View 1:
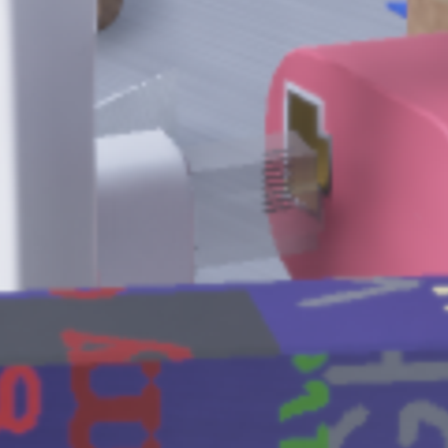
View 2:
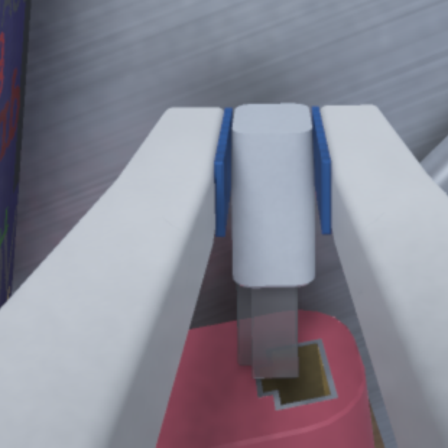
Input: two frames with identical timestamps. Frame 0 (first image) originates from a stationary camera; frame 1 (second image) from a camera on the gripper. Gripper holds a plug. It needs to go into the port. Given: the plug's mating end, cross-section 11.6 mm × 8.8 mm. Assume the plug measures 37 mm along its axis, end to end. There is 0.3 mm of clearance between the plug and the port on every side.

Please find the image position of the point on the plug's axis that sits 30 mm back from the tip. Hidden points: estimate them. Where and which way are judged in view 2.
(272, 166)
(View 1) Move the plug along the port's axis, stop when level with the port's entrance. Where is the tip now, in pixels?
(316, 188)
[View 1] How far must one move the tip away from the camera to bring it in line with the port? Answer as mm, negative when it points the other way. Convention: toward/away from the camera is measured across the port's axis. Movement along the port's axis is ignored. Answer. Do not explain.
2
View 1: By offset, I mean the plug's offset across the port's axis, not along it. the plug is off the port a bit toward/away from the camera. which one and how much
toward, 2 mm
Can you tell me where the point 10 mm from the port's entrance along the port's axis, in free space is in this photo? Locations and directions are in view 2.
(291, 313)
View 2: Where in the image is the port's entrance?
(300, 372)
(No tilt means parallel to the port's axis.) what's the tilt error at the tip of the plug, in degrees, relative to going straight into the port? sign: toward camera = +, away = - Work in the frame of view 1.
+9°
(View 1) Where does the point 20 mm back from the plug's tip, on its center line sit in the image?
(134, 216)
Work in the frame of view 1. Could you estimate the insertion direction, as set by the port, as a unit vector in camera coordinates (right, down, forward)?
[0.94, -0.07, 0.34]
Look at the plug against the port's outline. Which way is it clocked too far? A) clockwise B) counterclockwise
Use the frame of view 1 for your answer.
A
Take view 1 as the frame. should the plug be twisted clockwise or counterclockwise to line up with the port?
counterclockwise
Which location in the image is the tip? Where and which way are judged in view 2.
(275, 356)
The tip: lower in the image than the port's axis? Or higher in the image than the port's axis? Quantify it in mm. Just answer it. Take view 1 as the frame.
Lower, 4 mm
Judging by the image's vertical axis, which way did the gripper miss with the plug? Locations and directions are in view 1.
Down
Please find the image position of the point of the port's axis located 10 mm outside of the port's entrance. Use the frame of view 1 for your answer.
(222, 160)
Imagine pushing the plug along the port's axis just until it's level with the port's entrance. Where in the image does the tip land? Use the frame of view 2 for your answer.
(276, 362)
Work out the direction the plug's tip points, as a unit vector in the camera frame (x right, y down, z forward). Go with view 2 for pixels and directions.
[0.01, 0.99, 0.15]
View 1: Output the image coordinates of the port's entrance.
(302, 150)
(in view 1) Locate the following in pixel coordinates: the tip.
(307, 189)
